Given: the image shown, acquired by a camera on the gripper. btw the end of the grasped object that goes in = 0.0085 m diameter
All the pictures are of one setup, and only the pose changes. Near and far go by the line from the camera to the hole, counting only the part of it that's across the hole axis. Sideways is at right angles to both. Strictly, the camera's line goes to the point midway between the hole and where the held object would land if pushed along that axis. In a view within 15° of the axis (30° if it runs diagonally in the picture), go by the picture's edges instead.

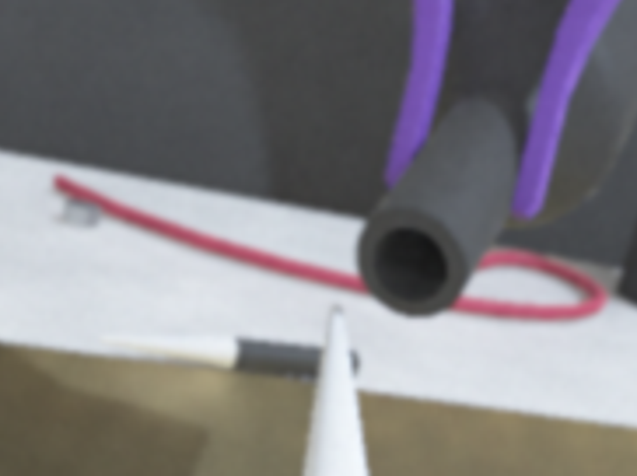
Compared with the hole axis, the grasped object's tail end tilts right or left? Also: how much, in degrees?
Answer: 21.1 deg right
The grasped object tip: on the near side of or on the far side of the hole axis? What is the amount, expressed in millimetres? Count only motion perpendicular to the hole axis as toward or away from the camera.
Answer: 11.4 mm to the far side
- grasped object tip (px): [336, 308]
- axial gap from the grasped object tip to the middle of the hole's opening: 1.6 mm

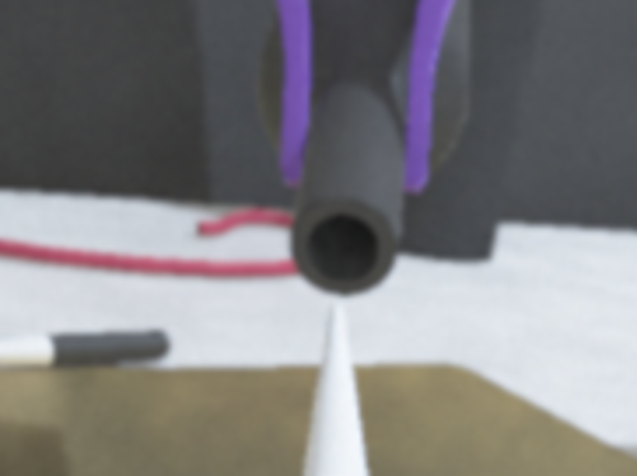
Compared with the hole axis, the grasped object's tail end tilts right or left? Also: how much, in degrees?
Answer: 4.3 deg right
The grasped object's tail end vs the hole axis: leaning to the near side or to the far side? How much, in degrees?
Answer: 4.6 deg to the far side
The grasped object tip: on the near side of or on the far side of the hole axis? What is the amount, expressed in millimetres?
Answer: 2.2 mm to the far side
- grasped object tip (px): [336, 308]
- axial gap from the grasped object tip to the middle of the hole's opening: 12.1 mm

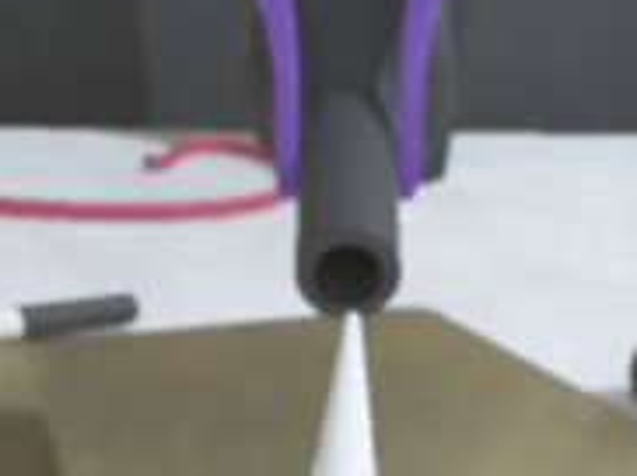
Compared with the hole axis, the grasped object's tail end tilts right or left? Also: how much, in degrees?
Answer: 2.1 deg left
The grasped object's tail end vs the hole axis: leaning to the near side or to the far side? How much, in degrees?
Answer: 1.6 deg to the near side
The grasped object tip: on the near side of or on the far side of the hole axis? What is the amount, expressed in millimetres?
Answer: 1.3 mm to the near side
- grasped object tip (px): [352, 318]
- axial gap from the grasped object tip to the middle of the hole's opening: 11.2 mm

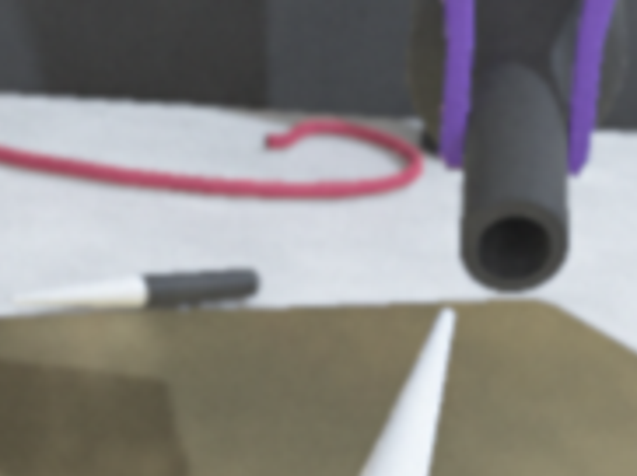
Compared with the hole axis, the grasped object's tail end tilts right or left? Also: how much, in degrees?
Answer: 9.4 deg left
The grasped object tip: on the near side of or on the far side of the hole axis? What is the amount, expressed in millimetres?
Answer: 1.0 mm to the far side
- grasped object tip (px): [447, 314]
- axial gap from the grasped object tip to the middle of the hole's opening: 13.4 mm

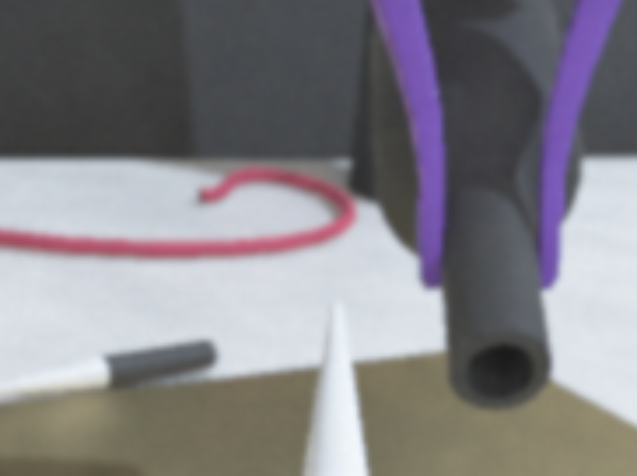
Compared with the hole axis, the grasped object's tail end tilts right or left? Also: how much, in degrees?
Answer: 0.0 deg
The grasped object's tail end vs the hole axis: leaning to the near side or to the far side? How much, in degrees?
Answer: 0.0 deg
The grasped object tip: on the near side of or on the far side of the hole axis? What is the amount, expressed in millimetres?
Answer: 17.5 mm to the near side
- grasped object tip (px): [336, 308]
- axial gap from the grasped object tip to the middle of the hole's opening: 4.6 mm

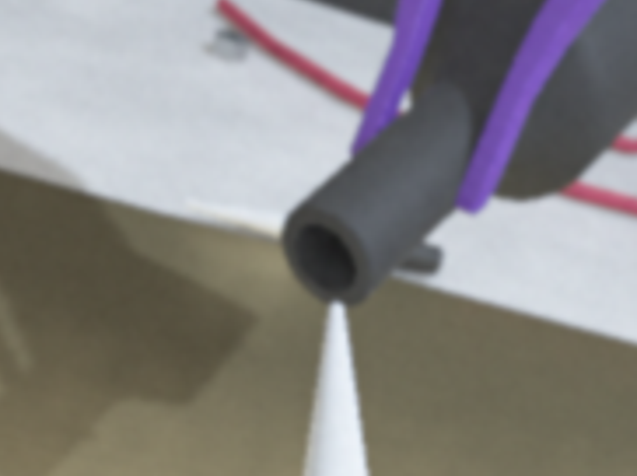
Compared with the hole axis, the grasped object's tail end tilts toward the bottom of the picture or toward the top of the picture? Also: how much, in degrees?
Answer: 25.5 deg down
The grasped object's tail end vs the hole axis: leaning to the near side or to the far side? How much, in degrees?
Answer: 22.9 deg to the near side
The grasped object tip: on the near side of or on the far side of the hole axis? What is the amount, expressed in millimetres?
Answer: 1.1 mm to the near side
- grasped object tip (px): [336, 308]
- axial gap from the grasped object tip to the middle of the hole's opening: 5.2 mm

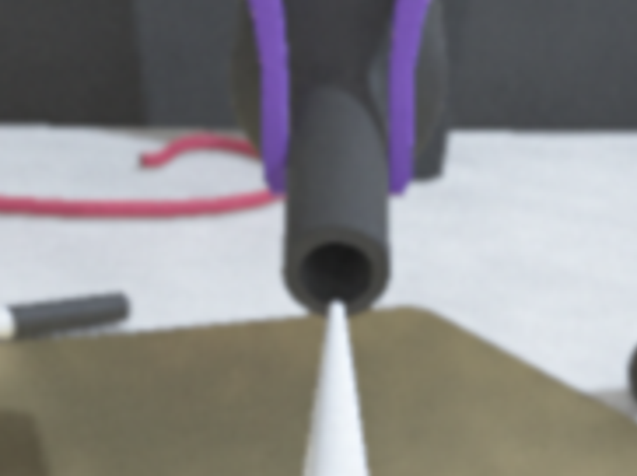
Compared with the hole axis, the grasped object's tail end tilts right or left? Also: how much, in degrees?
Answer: 0.0 deg
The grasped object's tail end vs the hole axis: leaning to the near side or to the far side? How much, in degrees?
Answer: 0.0 deg
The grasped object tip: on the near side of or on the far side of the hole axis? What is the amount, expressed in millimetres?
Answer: 0.0 mm
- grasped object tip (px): [336, 308]
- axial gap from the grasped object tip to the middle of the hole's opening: 7.8 mm

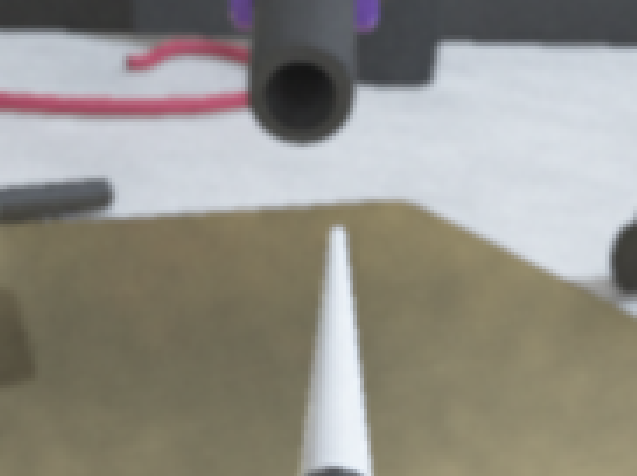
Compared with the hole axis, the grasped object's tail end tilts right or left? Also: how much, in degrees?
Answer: 0.2 deg right
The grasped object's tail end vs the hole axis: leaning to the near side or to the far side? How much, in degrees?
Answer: 10.3 deg to the far side
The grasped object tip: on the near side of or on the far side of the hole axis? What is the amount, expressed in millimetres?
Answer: 0.7 mm to the near side
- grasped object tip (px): [337, 233]
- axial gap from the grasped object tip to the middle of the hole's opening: 32.1 mm
